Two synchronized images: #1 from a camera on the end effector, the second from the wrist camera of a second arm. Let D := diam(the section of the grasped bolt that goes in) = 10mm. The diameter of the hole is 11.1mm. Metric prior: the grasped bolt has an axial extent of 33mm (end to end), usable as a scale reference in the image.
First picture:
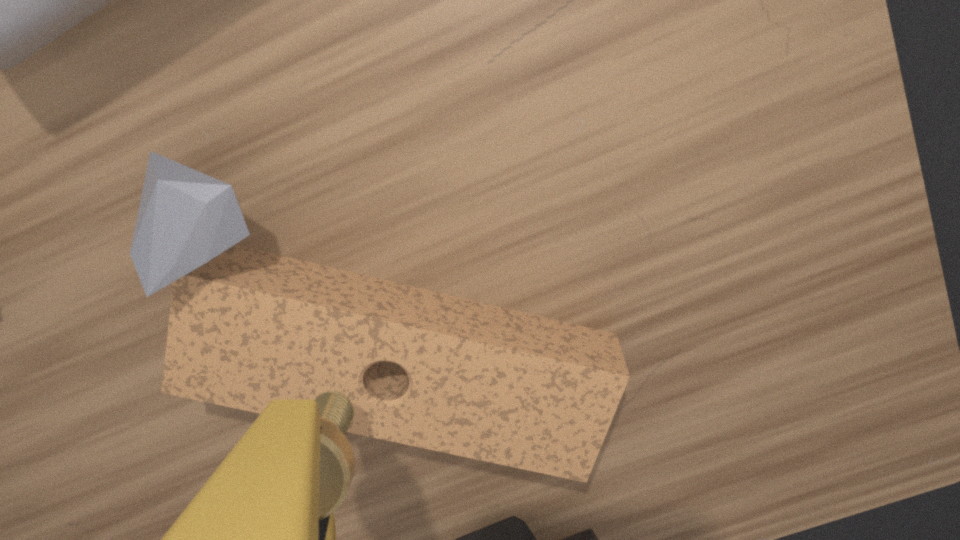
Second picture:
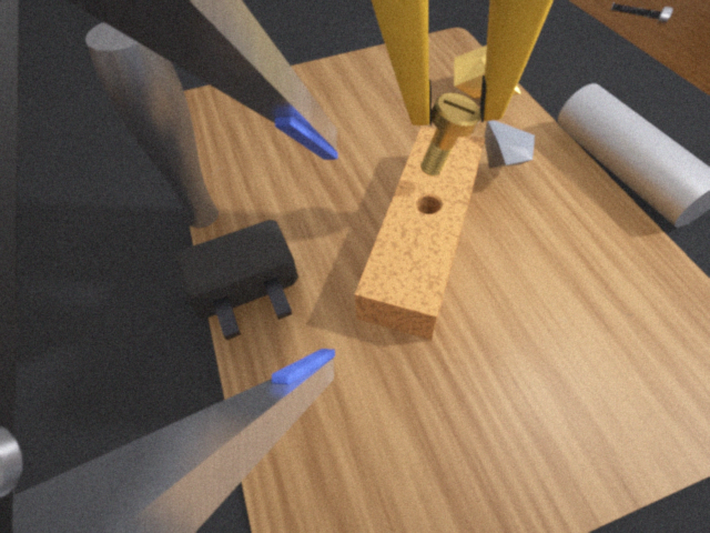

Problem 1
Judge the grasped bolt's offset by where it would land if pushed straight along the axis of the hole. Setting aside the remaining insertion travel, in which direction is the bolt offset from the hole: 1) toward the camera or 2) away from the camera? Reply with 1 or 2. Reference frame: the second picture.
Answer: 2
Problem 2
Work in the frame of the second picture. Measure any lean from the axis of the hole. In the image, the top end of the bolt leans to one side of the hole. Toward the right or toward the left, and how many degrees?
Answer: Toward the right, 14°
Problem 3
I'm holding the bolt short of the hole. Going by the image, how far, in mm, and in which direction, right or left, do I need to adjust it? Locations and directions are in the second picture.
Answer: 1.1 mm, right
